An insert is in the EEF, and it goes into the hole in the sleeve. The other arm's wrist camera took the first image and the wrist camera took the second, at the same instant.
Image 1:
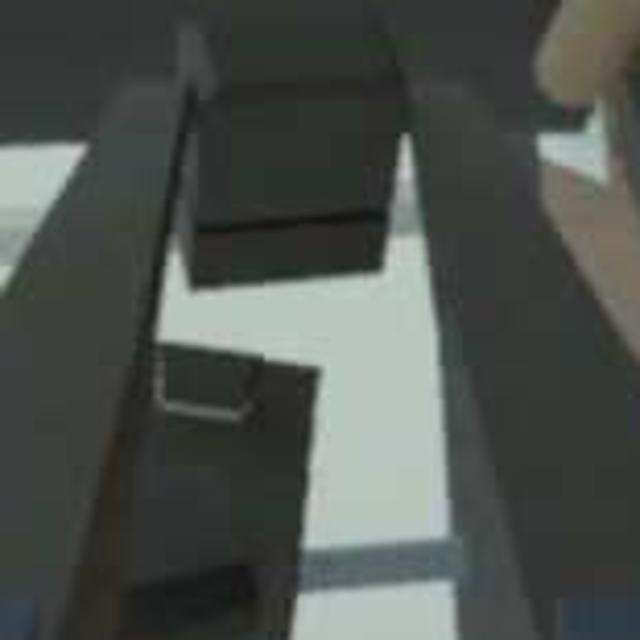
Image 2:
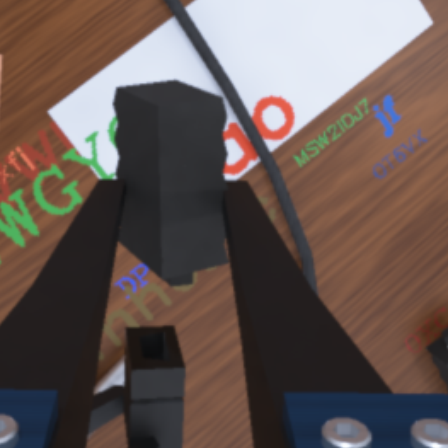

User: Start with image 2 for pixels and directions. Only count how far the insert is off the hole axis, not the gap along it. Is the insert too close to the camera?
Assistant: Yes.
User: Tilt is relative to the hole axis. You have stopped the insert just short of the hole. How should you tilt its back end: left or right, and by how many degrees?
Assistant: Right, 3°
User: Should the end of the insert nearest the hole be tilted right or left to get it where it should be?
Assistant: left
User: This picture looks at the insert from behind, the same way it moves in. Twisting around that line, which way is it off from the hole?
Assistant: Counterclockwise.
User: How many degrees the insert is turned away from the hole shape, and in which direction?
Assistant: 19° counterclockwise
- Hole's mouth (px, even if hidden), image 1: [274, 238]
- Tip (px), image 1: [207, 362]
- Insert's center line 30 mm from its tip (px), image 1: [194, 563]
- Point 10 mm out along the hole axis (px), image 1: [266, 311]
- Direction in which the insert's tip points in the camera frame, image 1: [0.07, -0.88, -0.47]
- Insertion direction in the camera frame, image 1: [0.09, -0.85, -0.52]
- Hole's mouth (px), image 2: [154, 346]
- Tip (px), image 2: [171, 277]
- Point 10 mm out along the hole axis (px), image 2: [155, 307]
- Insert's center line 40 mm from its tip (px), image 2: [167, 105]
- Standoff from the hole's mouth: 20 mm
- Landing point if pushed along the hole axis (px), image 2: [169, 357]
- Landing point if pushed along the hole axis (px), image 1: [219, 221]
